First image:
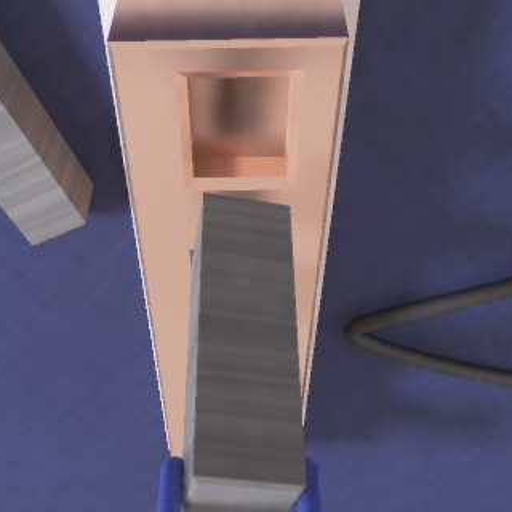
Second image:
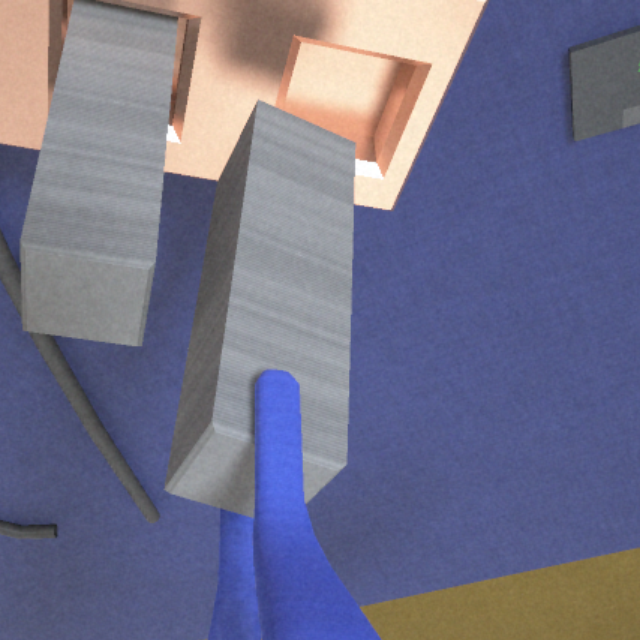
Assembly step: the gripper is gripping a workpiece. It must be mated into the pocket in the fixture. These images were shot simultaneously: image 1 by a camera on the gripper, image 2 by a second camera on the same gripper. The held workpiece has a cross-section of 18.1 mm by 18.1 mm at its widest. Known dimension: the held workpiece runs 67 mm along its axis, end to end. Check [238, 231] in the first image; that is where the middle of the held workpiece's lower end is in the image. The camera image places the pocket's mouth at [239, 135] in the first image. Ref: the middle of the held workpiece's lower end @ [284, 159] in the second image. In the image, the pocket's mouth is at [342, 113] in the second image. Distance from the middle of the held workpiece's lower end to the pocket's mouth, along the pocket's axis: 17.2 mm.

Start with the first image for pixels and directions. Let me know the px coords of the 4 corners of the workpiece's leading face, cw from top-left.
[206, 193], [285, 205], [266, 265], [196, 255]

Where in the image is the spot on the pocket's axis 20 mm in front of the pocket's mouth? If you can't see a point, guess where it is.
[240, 189]

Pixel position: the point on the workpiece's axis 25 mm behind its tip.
[238, 319]

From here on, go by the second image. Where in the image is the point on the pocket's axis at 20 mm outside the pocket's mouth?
[348, 182]

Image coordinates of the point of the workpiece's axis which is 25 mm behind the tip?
[274, 258]

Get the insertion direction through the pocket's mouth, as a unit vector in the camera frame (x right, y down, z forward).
[0.01, -0.84, 0.55]

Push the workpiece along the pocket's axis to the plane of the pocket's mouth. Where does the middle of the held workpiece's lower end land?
[282, 100]

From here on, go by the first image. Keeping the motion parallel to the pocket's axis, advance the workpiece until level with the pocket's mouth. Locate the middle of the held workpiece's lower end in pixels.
[238, 185]

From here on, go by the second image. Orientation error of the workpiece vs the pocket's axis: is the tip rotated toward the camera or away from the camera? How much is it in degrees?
away, 2°

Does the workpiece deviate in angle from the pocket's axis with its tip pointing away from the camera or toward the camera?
away

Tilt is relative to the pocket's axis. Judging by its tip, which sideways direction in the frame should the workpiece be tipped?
Left

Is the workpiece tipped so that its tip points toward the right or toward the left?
Its tip points toward the right.

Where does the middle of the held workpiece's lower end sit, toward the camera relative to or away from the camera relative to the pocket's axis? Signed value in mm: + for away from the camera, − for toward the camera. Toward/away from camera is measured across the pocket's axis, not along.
-4.0

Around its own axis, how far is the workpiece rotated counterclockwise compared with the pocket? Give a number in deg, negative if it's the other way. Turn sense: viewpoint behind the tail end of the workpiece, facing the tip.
-11

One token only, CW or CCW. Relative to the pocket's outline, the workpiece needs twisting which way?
CCW

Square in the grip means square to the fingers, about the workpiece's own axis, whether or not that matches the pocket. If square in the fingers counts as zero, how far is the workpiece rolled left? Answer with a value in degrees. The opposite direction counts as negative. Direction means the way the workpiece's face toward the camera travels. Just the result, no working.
-11

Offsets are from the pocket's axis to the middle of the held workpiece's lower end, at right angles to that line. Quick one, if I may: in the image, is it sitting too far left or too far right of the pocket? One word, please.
left
